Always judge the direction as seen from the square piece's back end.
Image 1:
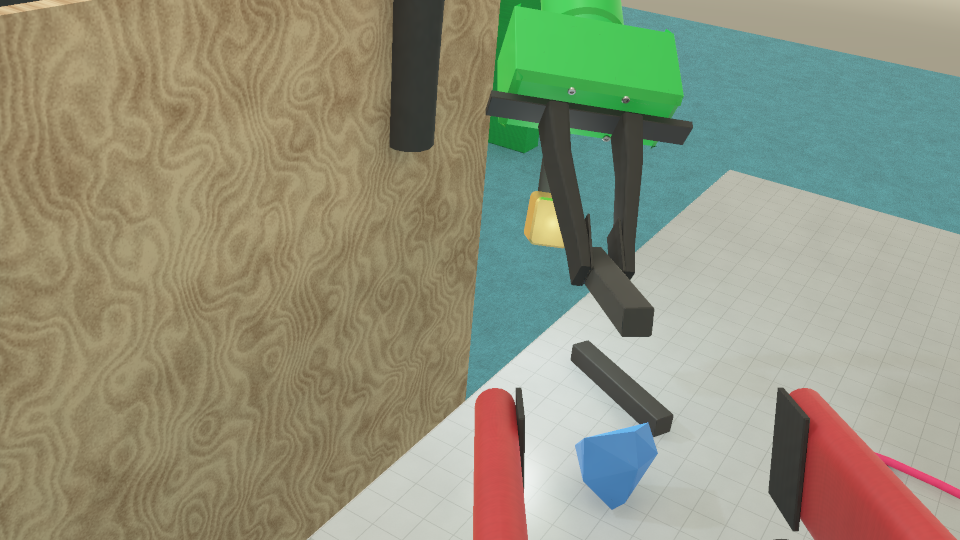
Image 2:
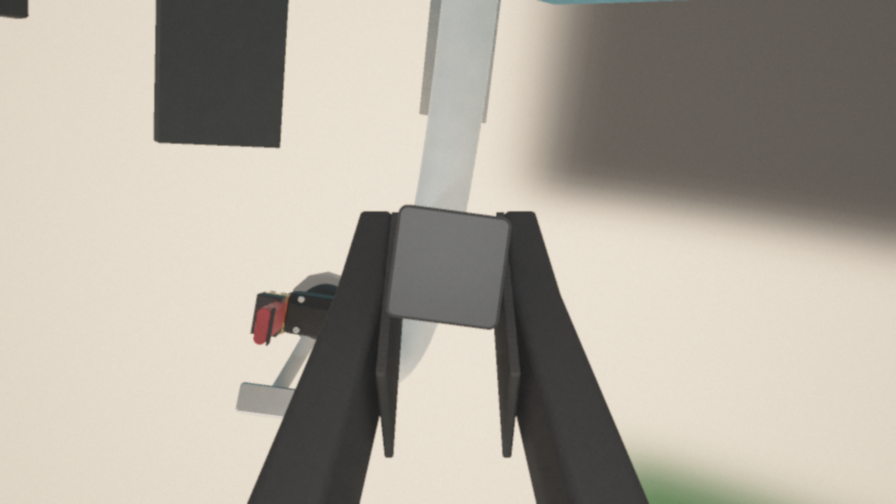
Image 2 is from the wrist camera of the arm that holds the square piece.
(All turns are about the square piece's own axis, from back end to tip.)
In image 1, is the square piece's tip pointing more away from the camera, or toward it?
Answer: toward

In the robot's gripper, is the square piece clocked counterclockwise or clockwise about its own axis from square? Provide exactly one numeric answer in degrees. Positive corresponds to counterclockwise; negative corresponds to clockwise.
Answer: -8

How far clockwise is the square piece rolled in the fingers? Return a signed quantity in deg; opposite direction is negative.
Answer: 8
